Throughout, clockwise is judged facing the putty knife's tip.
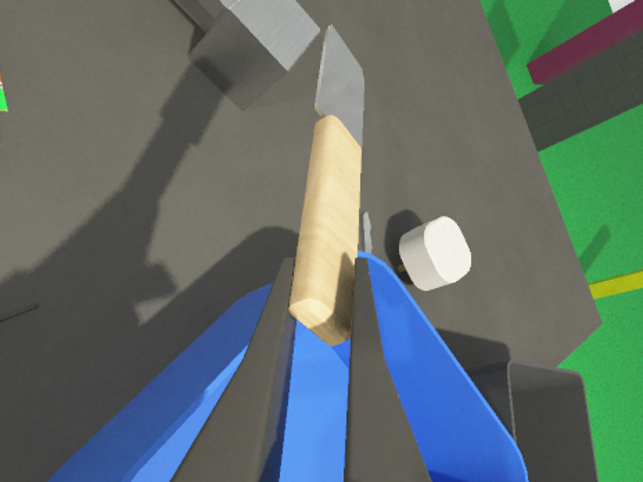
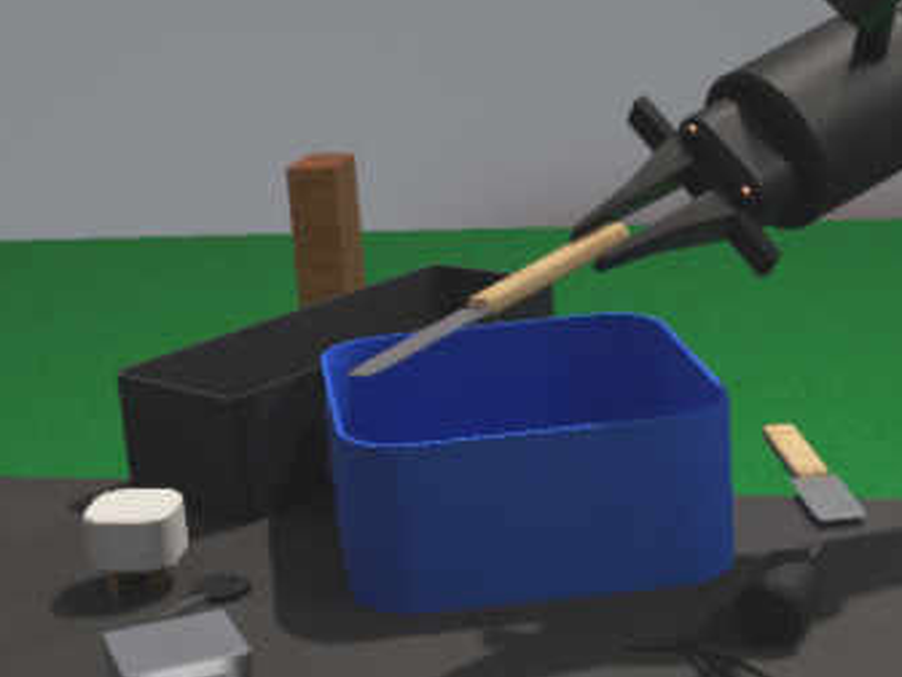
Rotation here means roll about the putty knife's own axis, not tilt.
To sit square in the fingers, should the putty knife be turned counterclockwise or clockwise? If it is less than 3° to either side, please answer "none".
Counterclockwise
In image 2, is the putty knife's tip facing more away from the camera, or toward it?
Toward
